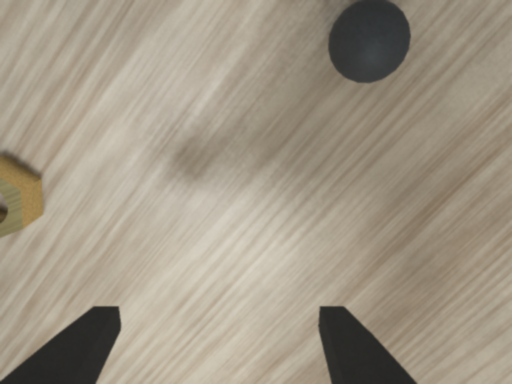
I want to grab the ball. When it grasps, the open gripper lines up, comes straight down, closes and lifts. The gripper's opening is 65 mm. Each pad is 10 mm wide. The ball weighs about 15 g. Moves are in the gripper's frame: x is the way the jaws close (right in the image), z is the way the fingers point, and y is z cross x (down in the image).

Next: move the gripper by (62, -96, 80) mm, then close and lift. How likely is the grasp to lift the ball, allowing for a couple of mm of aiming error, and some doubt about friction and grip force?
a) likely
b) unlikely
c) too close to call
a

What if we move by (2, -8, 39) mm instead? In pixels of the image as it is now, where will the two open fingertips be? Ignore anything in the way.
(154, 239) and (308, 240)

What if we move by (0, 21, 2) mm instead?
(129, 362) and (314, 362)

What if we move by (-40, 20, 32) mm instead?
(56, 306) and (209, 306)

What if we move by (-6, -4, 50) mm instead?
(143, 237) and (287, 237)

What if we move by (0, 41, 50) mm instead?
(164, 320) and (295, 320)

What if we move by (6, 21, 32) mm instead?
(166, 307) and (317, 307)

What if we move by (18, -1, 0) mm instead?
(174, 312) and (372, 312)
